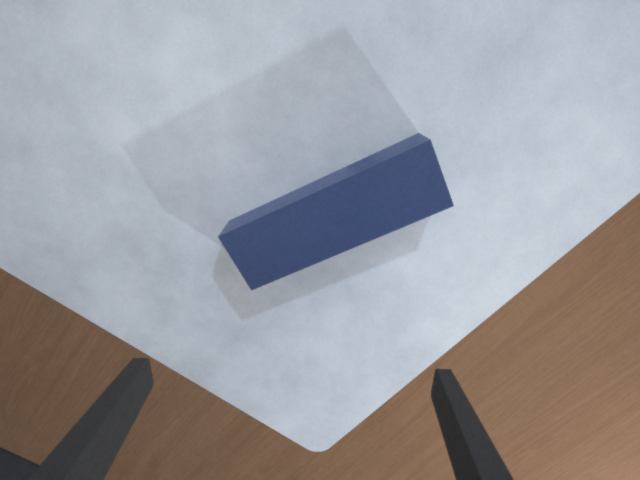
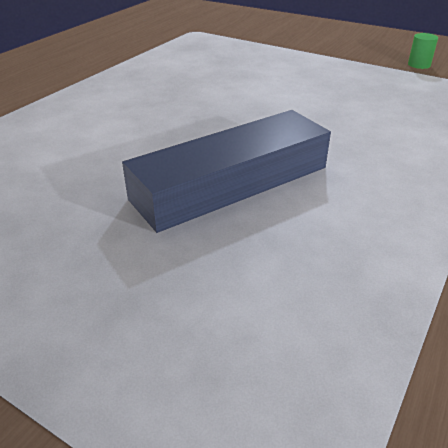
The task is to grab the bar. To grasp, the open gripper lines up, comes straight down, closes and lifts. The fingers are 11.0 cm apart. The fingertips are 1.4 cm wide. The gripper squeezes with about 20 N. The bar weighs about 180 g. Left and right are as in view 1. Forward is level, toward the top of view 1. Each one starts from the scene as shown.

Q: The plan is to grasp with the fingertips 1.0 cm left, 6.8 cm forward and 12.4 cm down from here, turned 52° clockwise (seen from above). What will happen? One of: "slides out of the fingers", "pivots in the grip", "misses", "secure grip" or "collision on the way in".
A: collision on the way in

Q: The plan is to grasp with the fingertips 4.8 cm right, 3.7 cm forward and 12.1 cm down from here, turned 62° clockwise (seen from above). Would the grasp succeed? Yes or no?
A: Yes

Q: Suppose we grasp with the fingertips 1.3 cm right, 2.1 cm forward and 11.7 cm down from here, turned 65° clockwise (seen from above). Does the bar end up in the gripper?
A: Yes

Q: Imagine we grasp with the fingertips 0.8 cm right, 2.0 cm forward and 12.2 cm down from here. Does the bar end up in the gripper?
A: No.

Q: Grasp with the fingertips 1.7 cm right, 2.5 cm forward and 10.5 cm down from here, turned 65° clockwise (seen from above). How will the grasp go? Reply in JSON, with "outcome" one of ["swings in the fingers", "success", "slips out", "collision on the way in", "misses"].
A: {"outcome": "misses"}

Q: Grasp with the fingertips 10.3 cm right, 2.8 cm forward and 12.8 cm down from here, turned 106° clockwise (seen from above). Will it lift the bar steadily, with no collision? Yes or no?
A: No

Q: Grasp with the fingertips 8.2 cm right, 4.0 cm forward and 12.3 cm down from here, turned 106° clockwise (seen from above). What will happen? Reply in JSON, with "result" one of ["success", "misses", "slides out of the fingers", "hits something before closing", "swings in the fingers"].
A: {"result": "slides out of the fingers"}

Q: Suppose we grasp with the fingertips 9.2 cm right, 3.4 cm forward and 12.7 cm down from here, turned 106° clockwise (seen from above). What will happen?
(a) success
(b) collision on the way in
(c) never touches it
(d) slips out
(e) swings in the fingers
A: d

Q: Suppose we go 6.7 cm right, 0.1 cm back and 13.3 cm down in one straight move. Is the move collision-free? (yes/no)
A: no

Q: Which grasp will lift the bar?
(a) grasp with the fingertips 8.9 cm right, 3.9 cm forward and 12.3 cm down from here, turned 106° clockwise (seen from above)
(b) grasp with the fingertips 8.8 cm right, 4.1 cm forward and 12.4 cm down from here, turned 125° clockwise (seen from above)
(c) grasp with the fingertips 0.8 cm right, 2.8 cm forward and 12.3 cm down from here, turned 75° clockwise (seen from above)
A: (c)
